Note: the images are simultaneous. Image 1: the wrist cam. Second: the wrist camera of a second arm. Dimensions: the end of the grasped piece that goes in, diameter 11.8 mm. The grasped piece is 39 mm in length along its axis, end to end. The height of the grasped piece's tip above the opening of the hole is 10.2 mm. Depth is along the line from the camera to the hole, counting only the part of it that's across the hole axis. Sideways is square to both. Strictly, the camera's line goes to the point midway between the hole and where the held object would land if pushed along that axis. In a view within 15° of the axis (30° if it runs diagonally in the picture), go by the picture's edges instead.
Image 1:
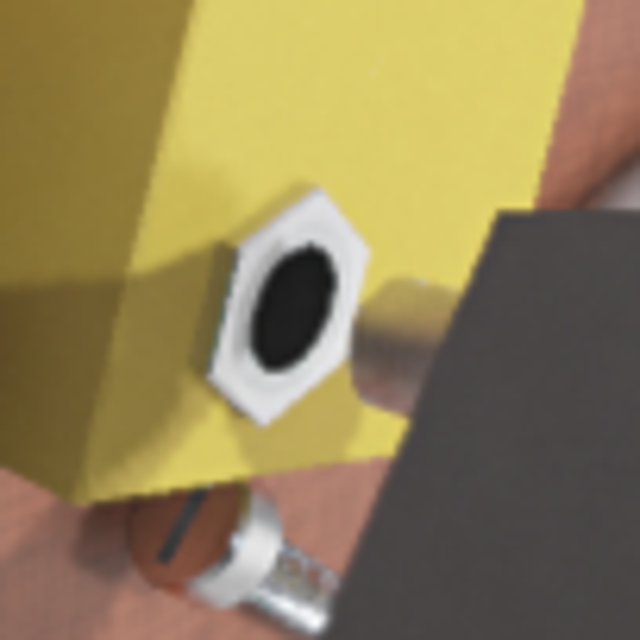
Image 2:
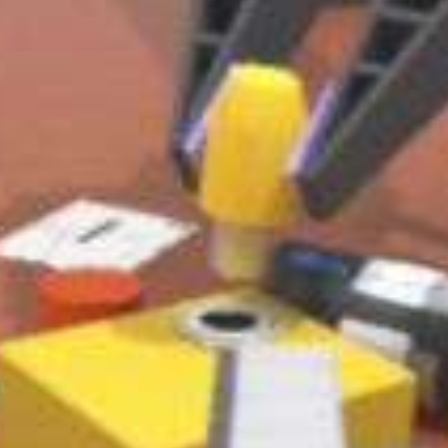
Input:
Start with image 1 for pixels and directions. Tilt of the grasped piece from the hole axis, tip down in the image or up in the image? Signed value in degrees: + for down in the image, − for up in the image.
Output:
5
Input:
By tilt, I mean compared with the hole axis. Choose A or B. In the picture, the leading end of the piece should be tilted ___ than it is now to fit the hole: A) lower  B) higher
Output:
B
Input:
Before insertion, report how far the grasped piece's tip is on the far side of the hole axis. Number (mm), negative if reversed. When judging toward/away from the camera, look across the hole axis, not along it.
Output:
-1.2
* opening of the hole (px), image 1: (293, 308)
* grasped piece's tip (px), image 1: (375, 337)
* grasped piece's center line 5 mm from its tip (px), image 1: (420, 350)
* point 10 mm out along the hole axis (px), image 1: (378, 343)
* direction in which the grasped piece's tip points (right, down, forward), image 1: [-0.82, -0.12, 0.57]
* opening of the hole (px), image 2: (228, 320)
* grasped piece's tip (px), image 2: (238, 273)
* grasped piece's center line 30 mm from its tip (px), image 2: (258, 126)
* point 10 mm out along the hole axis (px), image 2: (231, 273)
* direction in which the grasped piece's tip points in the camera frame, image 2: [-0.16, 0.86, 0.48]
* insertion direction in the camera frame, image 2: [-0.09, 0.90, 0.42]
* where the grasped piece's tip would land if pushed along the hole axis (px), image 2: (235, 320)
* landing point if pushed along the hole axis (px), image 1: (288, 301)
